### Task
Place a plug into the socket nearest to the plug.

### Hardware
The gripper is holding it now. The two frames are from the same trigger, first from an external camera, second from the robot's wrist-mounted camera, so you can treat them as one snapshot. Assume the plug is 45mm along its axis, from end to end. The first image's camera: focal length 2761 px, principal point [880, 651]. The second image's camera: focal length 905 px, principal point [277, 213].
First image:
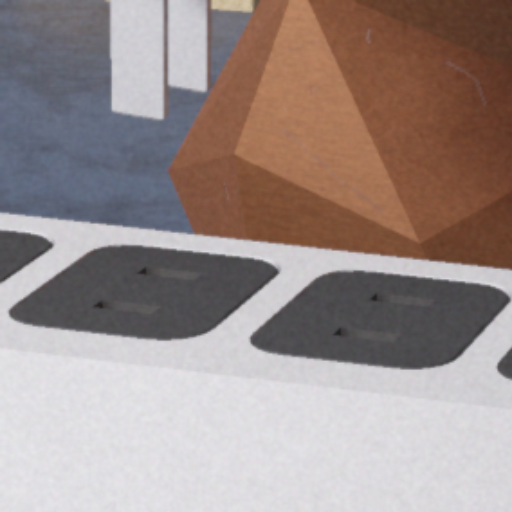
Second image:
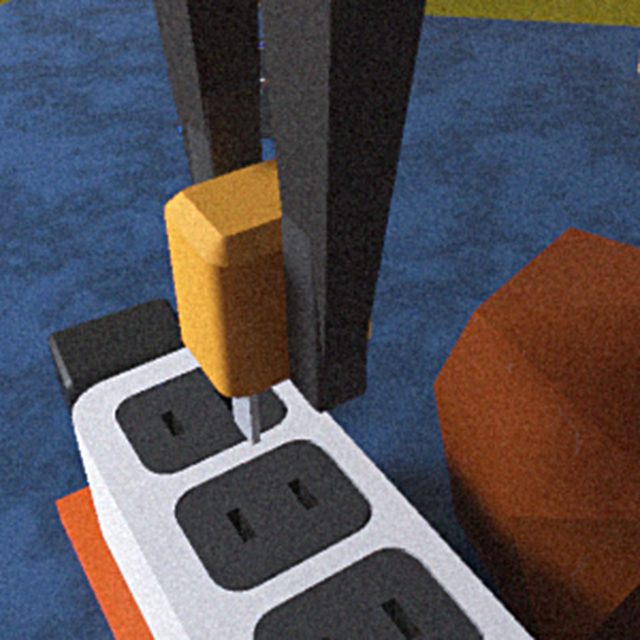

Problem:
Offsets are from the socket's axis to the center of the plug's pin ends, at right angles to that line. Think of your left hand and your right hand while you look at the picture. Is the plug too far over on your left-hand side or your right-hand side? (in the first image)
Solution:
It's too far over on the right-hand side.
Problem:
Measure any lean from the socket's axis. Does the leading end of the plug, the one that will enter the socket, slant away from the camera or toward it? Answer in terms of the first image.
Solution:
away
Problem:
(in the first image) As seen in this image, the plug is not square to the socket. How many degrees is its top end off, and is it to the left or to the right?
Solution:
4 degrees, to the right
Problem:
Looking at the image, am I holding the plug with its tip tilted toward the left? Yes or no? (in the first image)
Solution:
Yes
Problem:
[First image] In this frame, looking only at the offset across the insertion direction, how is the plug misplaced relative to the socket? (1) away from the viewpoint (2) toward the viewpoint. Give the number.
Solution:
1
